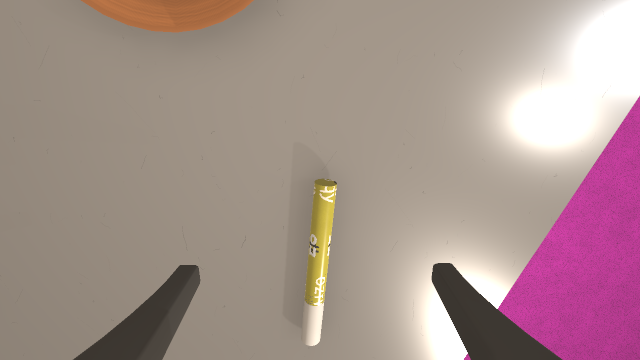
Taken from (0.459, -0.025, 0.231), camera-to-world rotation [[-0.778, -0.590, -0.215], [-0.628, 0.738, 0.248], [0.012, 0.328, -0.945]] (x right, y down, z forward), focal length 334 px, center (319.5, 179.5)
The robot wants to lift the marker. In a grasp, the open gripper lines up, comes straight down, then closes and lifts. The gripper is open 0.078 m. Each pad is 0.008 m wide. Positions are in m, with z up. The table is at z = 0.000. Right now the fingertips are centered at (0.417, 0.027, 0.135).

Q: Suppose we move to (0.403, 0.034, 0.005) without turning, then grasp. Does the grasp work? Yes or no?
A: Yes
